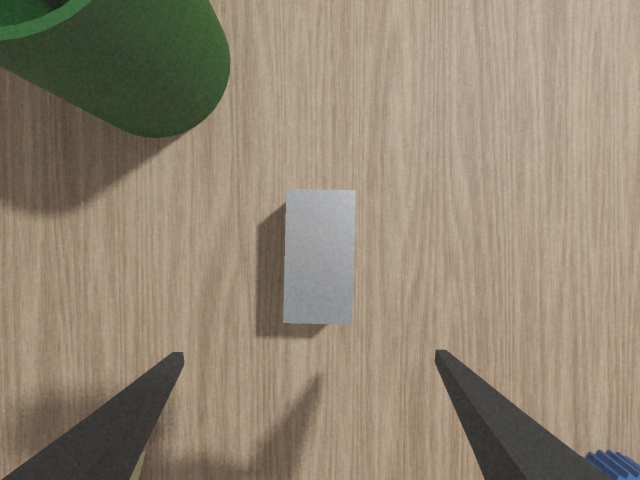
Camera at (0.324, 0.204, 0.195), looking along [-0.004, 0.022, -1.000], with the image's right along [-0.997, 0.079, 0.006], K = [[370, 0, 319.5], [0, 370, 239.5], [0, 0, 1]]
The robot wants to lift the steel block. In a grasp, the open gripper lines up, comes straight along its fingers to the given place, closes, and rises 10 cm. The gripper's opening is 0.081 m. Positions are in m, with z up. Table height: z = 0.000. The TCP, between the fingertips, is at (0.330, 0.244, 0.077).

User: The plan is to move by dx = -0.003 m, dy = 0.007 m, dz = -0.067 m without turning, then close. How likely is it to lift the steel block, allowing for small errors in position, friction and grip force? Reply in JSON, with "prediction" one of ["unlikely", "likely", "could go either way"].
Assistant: {"prediction": "unlikely"}
